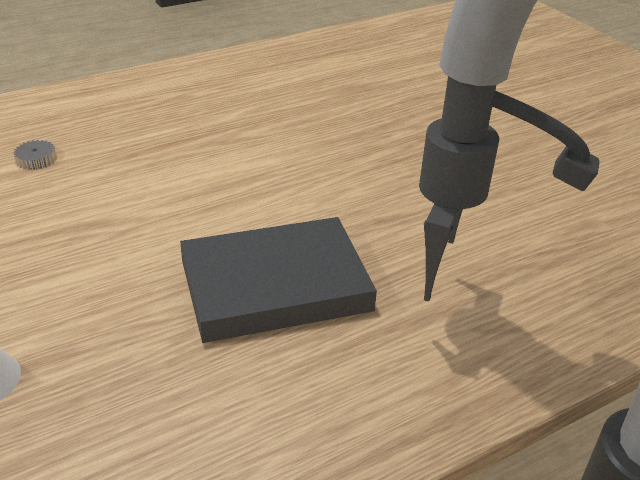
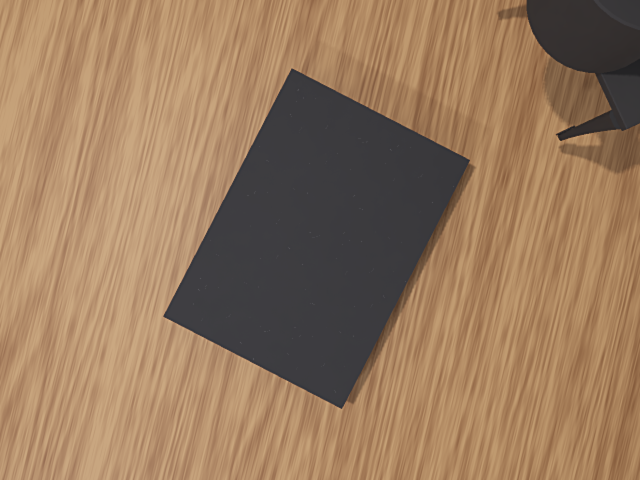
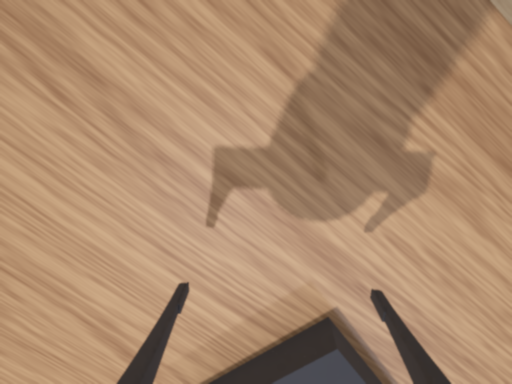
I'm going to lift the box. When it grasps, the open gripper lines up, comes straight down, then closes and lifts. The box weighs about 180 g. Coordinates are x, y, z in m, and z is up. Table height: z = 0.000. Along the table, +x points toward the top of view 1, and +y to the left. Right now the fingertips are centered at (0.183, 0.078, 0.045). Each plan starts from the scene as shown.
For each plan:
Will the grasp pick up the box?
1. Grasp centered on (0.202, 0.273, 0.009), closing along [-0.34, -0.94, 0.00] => No
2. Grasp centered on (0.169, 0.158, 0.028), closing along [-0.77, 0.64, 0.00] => No
